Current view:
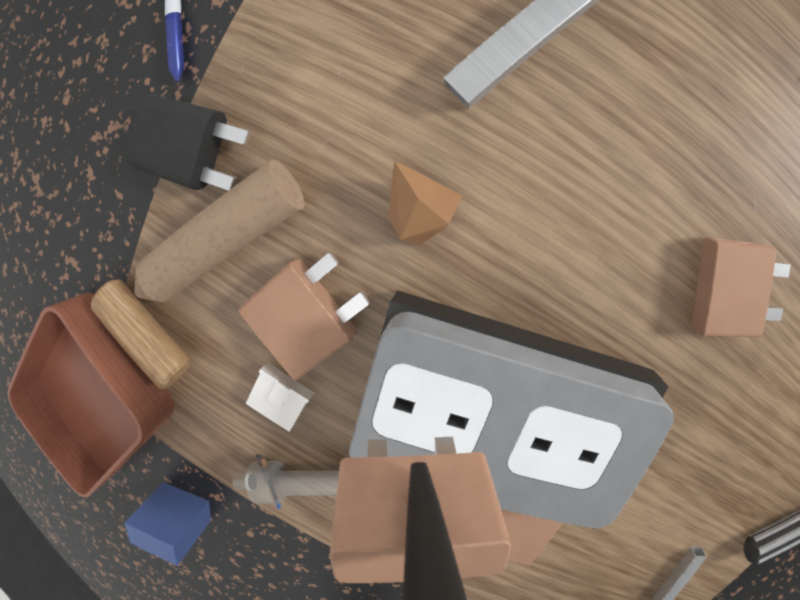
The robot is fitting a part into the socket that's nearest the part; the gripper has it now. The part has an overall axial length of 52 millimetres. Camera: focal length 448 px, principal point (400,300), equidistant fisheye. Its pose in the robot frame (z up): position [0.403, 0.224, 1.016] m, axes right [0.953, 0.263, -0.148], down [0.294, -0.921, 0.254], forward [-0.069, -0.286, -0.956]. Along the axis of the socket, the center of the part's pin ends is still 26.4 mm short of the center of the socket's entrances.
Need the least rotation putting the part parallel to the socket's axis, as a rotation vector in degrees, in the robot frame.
[-2, -11, 0]
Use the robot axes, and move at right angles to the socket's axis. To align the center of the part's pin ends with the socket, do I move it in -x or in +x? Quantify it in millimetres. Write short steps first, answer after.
Move right ≈ 5.1 mm, along [0.99, 0.12, 0.00]
Move away from the camera ≈ 2.6 mm, along [0.12, -0.99, 0.00]
x: 5.1 × 0.99 + 2.6 × 0.12 = 5.4 mm
So: +x, 5.4 mm
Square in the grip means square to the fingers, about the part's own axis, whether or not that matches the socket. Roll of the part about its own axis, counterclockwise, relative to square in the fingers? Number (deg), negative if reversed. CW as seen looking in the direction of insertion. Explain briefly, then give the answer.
Across its tip, its midline runs from (368,443) to (452,439)
Square in the fingers, that would run from (368,443) to (452,439)
So it's rolled about 0°
So: 0
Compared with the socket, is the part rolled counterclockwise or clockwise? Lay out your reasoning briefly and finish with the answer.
Across its tip, its midline runs from (368,443) to (452,439)
Matched to the socket, that would run from (369,433) to (450,449)
So it's rolled about 16° counterclockwise
So: Counterclockwise
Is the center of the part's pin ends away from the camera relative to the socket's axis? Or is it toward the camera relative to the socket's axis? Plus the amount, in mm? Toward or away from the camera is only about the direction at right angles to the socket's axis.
Toward, 2.6 mm
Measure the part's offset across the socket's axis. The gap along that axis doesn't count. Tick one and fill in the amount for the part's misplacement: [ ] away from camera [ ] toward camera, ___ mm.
Toward camera, 2.6 mm
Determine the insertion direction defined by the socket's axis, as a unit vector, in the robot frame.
[0.00, 0.00, -1.00]
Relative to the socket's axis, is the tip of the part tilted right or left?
Left
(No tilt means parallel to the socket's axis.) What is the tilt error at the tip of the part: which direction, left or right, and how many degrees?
Left, 11°
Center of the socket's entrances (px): (430,413)
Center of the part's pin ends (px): (410,442)
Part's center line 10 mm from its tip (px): (412,461)
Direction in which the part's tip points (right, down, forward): [-0.03, -0.34, 0.94]
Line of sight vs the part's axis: 38°
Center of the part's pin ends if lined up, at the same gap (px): (424,451)
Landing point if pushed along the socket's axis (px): (419,405)
